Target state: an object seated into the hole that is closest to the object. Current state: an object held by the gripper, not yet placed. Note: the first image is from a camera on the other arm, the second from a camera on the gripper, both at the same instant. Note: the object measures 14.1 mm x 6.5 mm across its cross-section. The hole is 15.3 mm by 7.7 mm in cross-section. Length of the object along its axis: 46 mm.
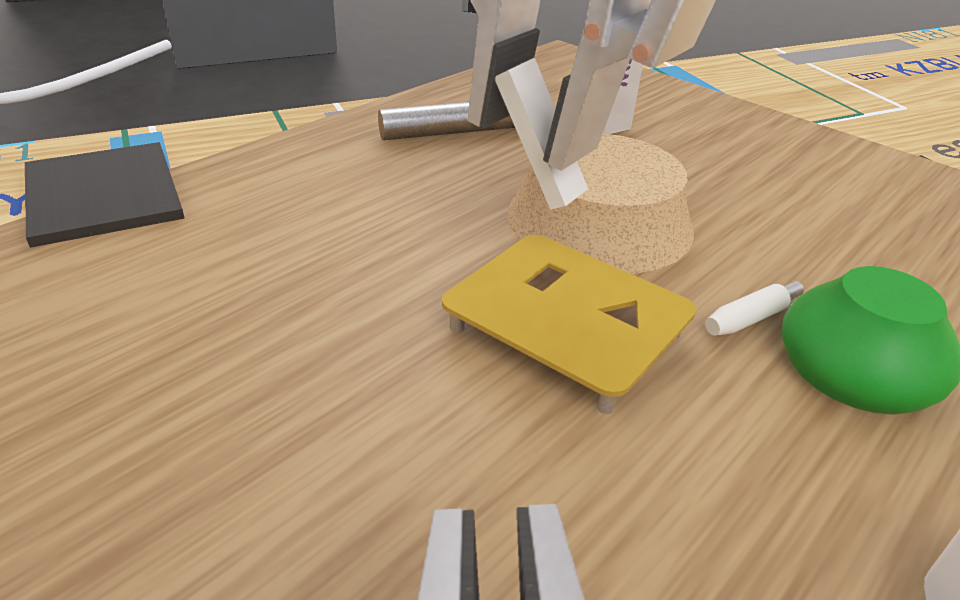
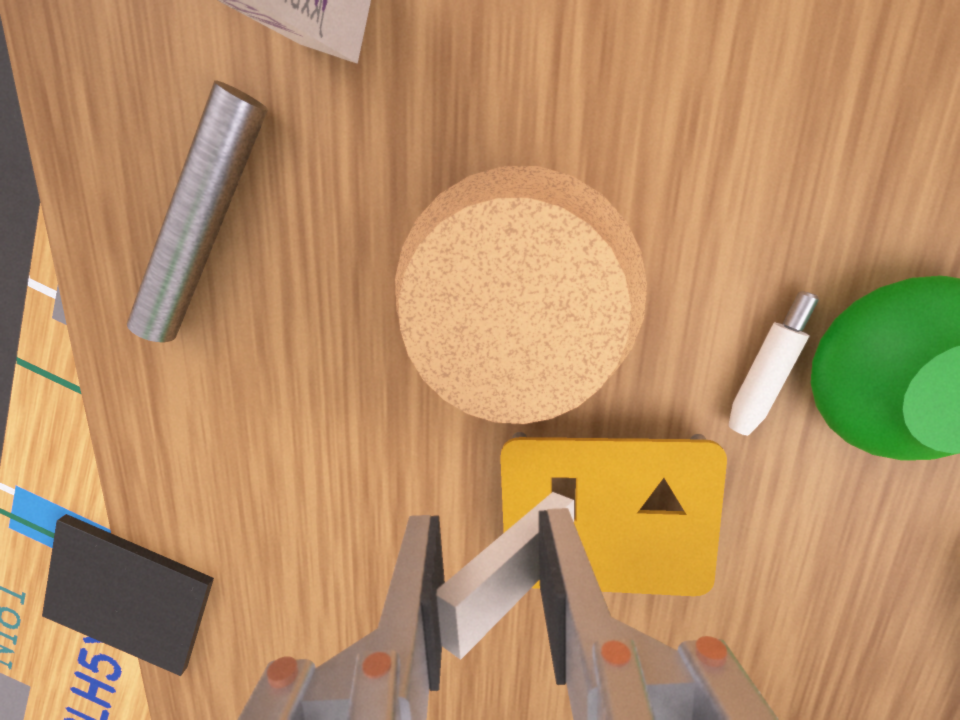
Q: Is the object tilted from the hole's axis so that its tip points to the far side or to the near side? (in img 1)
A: Near side
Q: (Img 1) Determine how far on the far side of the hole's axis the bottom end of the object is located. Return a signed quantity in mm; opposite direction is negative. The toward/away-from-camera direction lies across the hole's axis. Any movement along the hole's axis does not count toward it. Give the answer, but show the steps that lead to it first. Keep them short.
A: Img 1: tip at (569, 199), hole at (545, 276)
Img 2: tip at (563, 518), hole at (563, 499)
Let g be the gap along the axis, d the offset away from img 1's camera, and s the offset to the right in img 1
s ≈ 4.6 mm
In img 1 it looks 26.2 mm out along the axis: 0.82 g + 0.57 d - 0.01 s = 26.2
In img 2 it looks 5.0 mm out along the axis: 0.54 g - 0.75 d - 0.39 s = 5.0
Solving: g = 25.5 mm, d = 9.3 mm
So: 9.3
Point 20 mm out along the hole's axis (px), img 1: (551, 226)
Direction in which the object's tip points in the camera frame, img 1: [0.41, 0.87, 0.27]
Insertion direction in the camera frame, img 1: [-0.04, 0.79, 0.61]
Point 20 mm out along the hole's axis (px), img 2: (565, 538)
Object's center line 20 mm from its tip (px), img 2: (519, 559)
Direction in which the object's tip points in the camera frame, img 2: [0.65, -0.29, 0.70]
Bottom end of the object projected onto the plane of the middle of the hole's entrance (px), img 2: (561, 470)
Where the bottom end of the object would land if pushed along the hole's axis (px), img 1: (560, 262)
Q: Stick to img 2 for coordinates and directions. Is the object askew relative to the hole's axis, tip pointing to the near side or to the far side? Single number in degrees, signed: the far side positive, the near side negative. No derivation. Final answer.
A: -1
